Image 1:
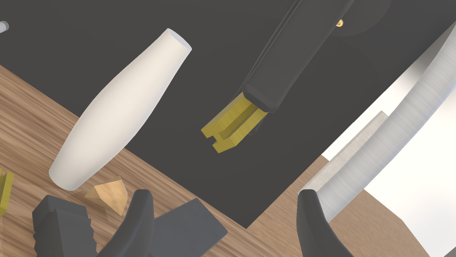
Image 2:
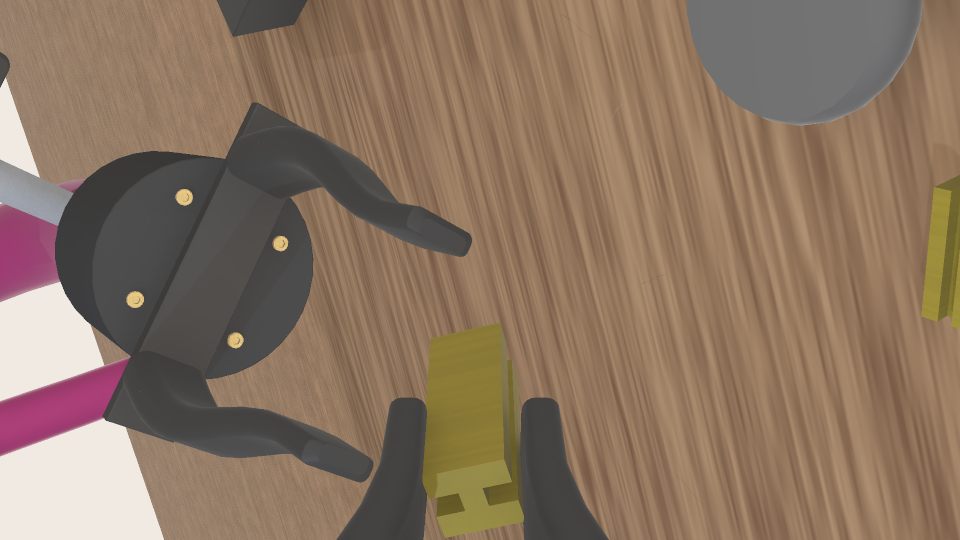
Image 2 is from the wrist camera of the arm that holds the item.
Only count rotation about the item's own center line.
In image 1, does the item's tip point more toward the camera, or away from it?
Toward
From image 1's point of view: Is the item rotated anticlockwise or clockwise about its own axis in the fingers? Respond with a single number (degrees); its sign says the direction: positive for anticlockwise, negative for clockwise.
-16
